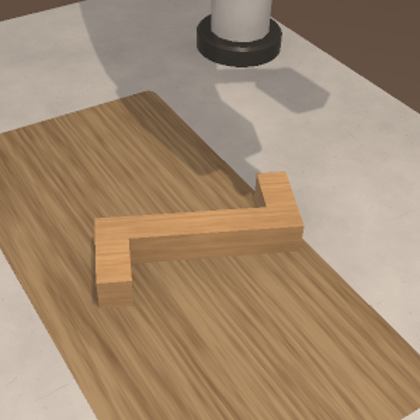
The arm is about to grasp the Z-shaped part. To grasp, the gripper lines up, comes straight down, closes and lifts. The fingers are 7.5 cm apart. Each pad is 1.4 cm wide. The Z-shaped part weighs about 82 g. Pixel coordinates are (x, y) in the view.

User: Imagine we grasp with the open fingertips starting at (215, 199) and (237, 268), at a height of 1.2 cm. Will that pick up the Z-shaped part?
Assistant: Yes.
